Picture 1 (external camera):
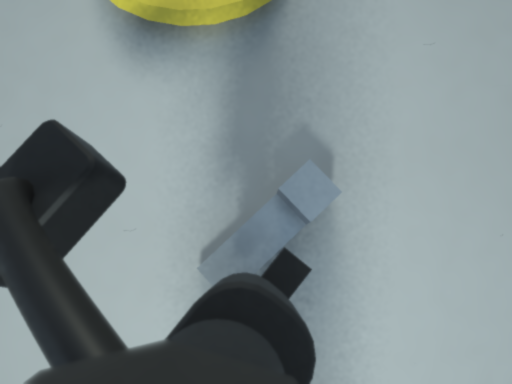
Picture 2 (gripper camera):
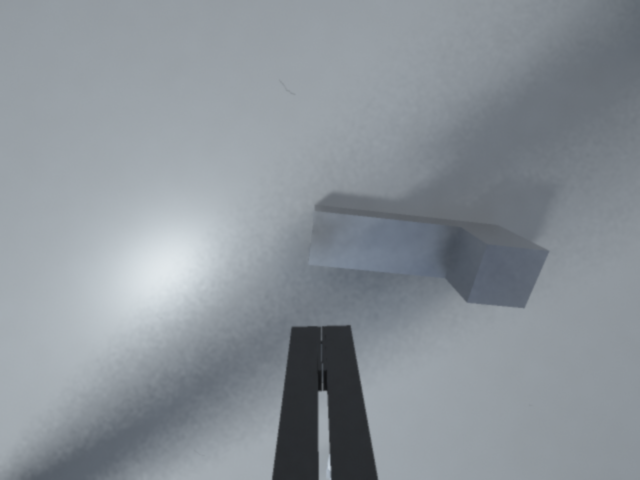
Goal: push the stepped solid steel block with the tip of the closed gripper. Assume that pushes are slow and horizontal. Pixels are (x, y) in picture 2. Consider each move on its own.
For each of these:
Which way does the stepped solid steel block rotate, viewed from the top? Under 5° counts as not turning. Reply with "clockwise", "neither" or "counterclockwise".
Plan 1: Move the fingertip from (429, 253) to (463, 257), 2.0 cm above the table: neither
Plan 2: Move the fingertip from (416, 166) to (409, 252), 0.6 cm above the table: counterclockwise
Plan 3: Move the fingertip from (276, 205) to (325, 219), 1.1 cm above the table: neither
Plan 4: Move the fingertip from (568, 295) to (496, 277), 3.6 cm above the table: neither
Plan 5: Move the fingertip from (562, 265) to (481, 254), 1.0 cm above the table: neither
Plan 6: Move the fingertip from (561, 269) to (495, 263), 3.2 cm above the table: neither
